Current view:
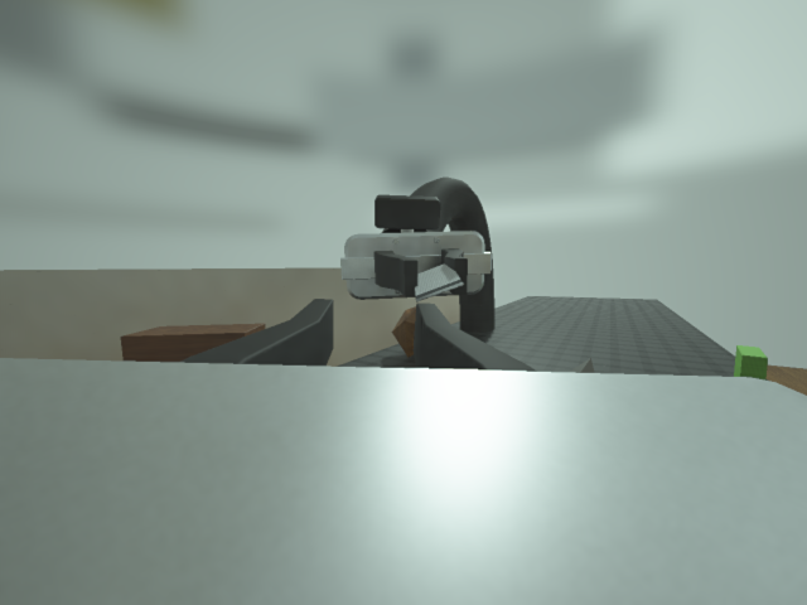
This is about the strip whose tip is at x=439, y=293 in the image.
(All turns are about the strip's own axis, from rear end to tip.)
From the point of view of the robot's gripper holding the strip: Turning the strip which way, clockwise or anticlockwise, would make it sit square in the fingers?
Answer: Anticlockwise
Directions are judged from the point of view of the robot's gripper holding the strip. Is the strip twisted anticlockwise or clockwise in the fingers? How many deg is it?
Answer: 20 degrees clockwise
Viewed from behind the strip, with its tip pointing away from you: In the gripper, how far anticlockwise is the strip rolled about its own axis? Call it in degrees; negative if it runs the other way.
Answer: -20
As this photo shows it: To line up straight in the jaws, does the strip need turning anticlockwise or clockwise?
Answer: Clockwise
